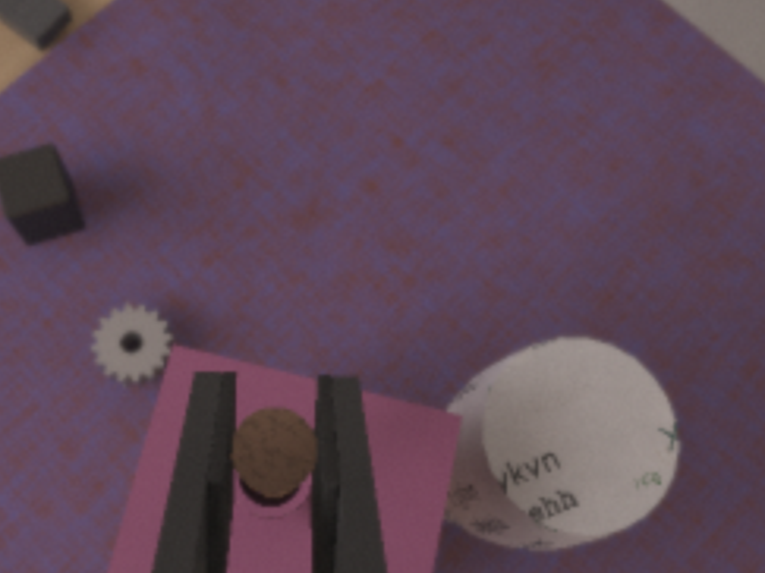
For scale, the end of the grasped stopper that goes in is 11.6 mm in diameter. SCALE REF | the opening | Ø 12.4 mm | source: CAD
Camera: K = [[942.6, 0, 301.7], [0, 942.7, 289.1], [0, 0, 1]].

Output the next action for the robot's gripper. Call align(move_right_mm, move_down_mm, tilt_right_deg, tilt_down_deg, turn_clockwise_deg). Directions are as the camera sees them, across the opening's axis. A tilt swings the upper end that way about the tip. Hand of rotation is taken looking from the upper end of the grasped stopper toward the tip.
align(-0.4, 0.0, 0, -1, 0)
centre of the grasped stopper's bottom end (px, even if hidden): (273, 466)
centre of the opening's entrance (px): (270, 473)
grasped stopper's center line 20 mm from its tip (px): (273, 457)
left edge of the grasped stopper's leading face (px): (247, 466)
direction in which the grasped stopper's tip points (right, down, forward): [-0.03, 0.26, 0.97]
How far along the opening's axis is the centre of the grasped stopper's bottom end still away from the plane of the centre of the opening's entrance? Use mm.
Hard to tell when looking along the axis: roughly 0 to 19 mm. A side view would help.
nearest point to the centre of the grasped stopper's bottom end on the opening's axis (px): (270, 466)
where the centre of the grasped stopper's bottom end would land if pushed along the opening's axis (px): (272, 474)
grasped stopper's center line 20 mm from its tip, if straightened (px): (273, 454)
